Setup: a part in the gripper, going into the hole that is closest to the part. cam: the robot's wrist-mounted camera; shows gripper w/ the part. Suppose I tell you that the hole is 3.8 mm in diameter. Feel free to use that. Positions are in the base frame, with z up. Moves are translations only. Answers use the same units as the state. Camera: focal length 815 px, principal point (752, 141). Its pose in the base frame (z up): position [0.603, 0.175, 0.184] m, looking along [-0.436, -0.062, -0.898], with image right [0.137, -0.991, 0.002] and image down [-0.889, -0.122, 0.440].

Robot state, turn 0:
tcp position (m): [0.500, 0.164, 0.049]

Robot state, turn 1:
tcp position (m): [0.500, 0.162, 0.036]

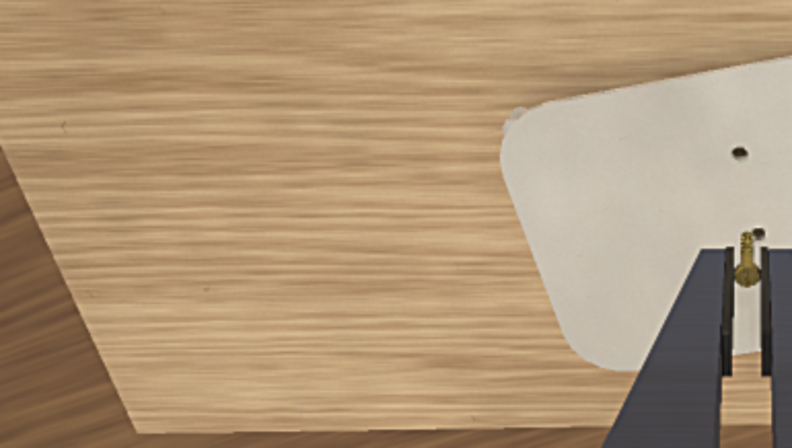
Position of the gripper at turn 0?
[0.500, 0.164, 0.049]
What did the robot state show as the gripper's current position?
[0.500, 0.162, 0.036]
